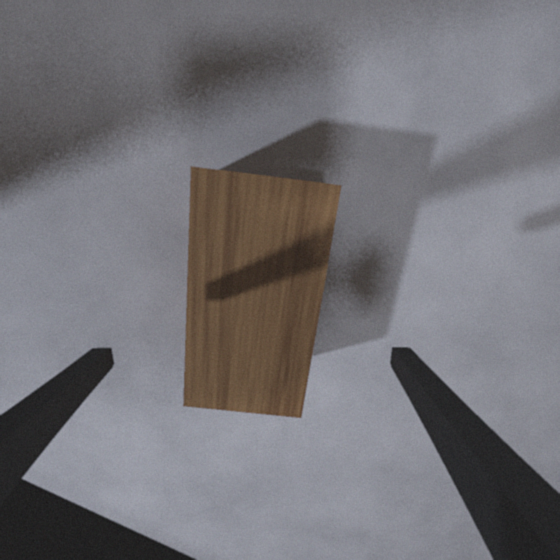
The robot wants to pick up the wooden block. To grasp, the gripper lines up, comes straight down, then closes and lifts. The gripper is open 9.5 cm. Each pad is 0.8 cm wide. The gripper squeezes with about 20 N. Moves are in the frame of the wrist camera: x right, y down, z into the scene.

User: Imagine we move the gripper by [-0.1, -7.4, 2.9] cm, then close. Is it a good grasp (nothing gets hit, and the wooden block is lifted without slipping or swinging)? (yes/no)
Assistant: no

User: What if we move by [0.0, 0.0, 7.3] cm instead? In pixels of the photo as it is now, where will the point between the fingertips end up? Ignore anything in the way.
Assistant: [263, 324]

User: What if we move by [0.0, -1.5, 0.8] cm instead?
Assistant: [253, 309]

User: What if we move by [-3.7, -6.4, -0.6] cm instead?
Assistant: [135, 161]

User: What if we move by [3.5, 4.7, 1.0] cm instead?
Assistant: [346, 474]

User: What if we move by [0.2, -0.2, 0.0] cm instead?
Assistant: [257, 348]

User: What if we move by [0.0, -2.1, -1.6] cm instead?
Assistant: [246, 296]

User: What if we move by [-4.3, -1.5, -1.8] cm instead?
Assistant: [94, 318]

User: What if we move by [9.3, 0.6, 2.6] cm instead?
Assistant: [476, 355]
